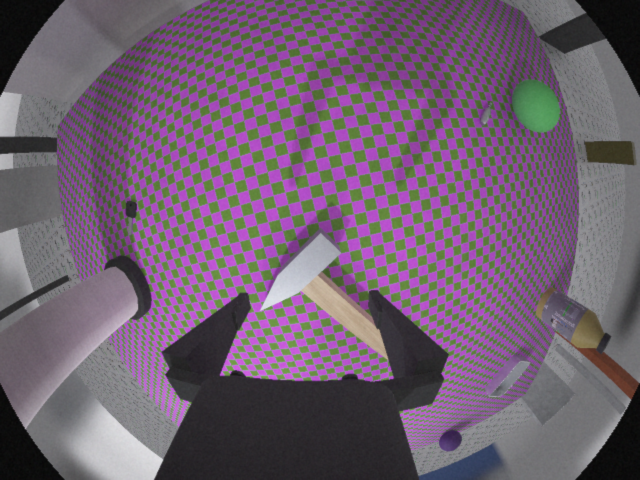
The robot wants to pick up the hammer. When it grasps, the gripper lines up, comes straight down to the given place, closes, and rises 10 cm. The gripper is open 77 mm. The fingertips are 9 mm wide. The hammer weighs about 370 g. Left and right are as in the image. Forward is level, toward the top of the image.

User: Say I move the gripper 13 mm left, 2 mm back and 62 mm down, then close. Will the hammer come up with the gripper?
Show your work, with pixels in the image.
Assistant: Open fingertips: (256, 269) and (340, 267)
Their height above the table: 13 mm
Way in: clear.
The fingers overlap it by 11 mm from their tips.
Width at the pads: 41 mm
Once gripped, the pads press on it about 30° from head-on.
Weight: about 370 g
Center of mass: (308, 275), 8 mm horizontally from the middle of where it's gripped
The pads can hold that.
Answer: Yes

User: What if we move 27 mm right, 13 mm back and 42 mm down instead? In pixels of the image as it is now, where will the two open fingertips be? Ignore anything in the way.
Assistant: (296, 291) and (387, 287)

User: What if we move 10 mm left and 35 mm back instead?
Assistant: (243, 340) and (349, 341)

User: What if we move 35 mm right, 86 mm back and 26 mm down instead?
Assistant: (308, 366) and (389, 360)

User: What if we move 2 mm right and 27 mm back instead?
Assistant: (257, 332) and (366, 331)
